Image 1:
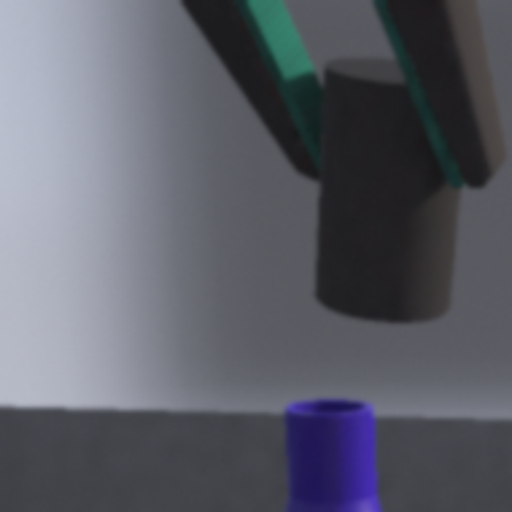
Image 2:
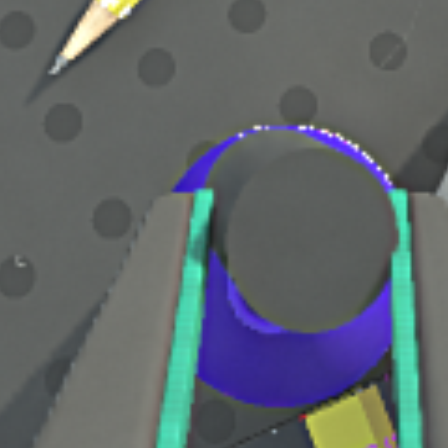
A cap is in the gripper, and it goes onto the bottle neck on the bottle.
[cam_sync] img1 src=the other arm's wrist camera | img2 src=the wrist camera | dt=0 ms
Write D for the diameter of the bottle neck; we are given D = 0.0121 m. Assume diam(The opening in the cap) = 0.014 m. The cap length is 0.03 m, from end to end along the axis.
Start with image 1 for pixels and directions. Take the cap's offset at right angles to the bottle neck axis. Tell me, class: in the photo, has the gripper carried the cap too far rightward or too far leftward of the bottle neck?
It has carried it too far rightward.
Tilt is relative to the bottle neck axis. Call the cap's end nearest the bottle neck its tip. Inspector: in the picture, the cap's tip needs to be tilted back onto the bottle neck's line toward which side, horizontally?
Right
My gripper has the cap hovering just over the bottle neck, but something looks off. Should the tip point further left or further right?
Further right.
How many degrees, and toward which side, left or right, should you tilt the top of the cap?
5 degrees, left
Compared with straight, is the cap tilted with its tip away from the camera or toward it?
It's tilted with its tip away from the camera.
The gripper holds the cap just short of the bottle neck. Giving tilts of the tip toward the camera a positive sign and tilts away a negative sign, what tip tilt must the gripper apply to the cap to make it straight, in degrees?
+10°
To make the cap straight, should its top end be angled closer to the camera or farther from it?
It should be angled farther from the camera.
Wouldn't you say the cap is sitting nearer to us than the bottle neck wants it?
No
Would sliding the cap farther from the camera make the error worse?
Yes
